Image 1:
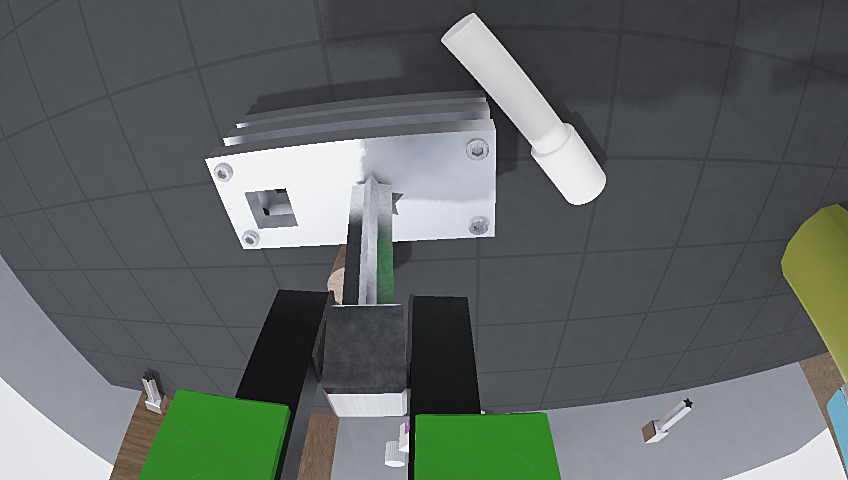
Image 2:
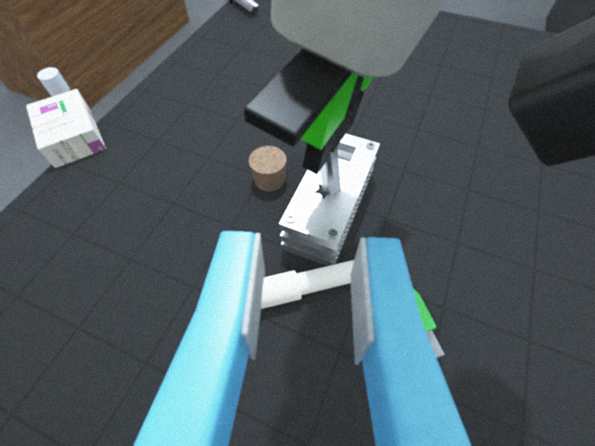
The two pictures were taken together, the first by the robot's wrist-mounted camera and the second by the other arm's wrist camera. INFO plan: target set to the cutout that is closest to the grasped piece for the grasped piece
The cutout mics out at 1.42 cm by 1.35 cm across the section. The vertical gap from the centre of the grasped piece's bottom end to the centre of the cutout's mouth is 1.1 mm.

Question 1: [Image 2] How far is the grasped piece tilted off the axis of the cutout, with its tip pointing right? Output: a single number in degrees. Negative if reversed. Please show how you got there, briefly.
Tip at [332, 189]
30 mm back along its center line: [329, 159]
If it were straight, that would be at [336, 158]
The difference has a component of 7.5 px left
At about 1.69 px/mm, that's 7.5 / 1.69 = 4.4 mm
Its back end leans asin(4.4 / 30) = 8° that way, so its tip points right
Answer: 8
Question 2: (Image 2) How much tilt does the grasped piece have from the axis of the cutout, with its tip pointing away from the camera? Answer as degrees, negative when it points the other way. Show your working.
Tip at [332, 189]
30 mm back along its center line: [329, 159]
If it were straight, that would be at [336, 158]
The difference has a component of 1.5 px toward the camera
At about 1.25 px/mm, that's 1.5 / 1.25 = 1.2 mm
Its back end leans asin(1.2 / 30) = 2° that way, so its tip points away from the camera
Answer: 2
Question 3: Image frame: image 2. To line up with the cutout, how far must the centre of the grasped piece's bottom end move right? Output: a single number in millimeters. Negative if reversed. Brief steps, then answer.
Tip at [332, 189], cutout at [324, 190]
Gap along the axis ≈ 1.1 mm
Pushed straight in, it lands at [332, 190]
Its miss has a component of 8.1 px right
Scale that way ≈ 1.49 px/mm
Offset = 8.1 / 1.49 = 5.4 mm
Answer: -5.4
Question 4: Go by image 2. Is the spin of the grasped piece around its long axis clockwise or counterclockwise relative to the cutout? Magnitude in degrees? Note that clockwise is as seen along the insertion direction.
clockwise, 7°
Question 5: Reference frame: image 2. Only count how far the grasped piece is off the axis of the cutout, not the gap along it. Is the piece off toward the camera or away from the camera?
away from the camera
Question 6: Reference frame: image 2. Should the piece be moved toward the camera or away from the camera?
toward the camera
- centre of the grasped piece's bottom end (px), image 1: [372, 190]
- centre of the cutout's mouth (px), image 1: [382, 201]
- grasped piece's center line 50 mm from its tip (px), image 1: [367, 334]
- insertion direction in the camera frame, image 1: [0.03, -0.65, 0.76]
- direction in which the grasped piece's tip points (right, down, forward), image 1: [-0.06, -0.74, 0.67]
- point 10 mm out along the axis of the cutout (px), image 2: [325, 181]
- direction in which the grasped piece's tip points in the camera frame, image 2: [0.16, 0.51, 0.85]
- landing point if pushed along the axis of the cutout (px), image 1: [372, 188]
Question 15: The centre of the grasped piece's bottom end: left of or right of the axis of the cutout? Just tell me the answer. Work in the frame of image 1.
left
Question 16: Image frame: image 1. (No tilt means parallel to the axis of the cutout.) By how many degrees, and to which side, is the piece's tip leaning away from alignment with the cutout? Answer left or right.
7 degrees, left
